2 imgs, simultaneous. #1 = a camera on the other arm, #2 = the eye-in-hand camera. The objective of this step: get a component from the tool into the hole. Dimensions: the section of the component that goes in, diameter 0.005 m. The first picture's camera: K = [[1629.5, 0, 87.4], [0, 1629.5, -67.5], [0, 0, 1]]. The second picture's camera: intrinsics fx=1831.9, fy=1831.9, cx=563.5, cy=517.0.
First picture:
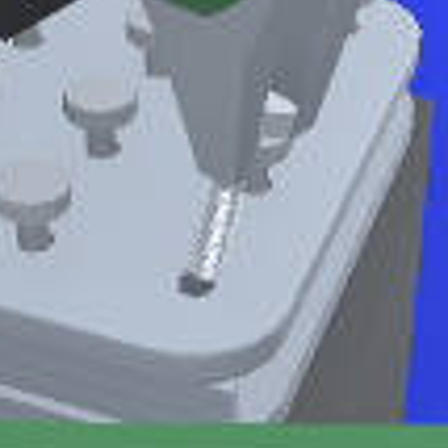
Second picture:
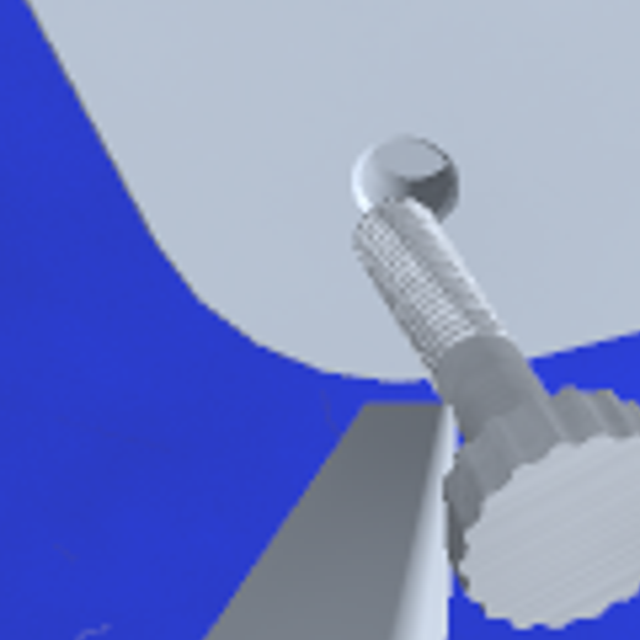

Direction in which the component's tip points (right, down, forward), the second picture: [-0.38, -0.63, 0.68]
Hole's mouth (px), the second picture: (405, 184)
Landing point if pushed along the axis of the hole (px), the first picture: (201, 289)
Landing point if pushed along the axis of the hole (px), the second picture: (397, 209)

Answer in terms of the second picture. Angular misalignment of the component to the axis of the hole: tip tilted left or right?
Left

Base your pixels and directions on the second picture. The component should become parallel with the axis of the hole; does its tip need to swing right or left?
Right
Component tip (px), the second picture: (393, 233)
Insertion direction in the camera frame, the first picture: [0.02, 0.89, 0.46]
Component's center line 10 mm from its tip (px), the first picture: (221, 210)
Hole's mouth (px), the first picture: (194, 282)
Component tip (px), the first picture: (201, 274)
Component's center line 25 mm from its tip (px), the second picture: (558, 502)
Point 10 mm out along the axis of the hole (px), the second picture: (391, 279)

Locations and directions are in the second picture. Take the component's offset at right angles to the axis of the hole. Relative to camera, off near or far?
Far

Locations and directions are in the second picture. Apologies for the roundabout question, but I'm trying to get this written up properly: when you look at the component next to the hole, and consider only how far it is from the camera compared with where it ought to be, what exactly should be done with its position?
Move it closer to the camera

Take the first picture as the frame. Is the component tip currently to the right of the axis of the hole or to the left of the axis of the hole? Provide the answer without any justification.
Right

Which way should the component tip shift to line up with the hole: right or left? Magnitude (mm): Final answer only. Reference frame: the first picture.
Left, 1.0 mm
